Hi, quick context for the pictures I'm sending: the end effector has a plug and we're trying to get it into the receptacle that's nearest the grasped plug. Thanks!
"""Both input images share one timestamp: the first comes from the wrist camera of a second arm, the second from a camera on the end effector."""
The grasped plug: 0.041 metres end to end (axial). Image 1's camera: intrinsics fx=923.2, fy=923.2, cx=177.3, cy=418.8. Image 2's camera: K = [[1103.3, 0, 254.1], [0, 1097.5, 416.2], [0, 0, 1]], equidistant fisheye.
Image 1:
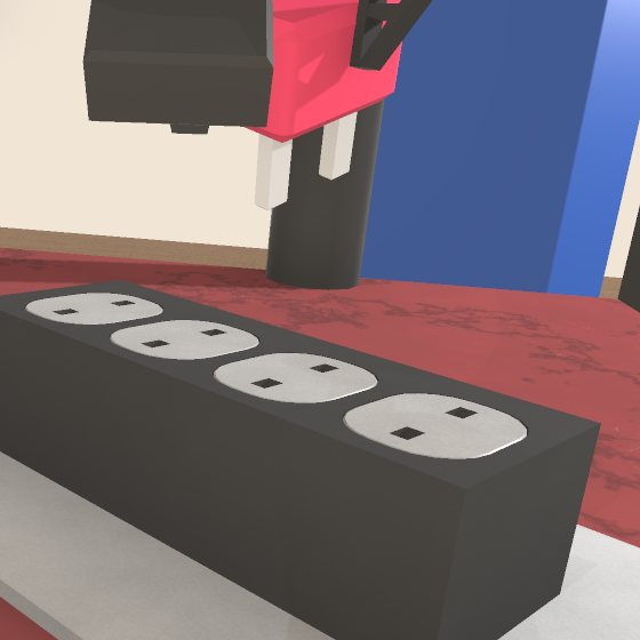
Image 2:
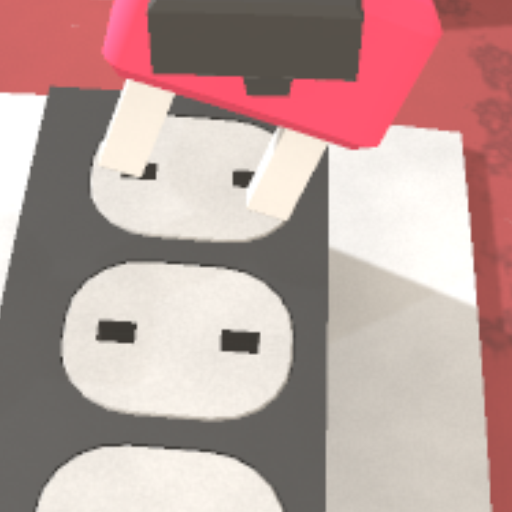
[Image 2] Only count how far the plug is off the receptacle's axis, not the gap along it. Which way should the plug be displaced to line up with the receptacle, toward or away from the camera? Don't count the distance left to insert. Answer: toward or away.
away
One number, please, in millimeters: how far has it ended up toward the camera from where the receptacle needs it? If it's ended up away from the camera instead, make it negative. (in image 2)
+3.4 mm
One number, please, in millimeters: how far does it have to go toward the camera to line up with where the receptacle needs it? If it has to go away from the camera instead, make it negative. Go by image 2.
-3.4 mm
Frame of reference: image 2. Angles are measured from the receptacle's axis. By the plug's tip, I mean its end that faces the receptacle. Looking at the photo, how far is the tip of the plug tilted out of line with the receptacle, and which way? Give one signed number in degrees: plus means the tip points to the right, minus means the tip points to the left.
-17°
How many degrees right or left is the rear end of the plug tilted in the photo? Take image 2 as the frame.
17° right.
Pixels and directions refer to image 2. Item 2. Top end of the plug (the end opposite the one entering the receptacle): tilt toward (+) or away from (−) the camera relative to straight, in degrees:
-12°
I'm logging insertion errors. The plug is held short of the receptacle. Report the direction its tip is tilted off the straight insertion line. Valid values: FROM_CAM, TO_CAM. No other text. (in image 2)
TO_CAM
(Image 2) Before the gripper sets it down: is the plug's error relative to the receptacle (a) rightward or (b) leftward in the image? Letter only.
a
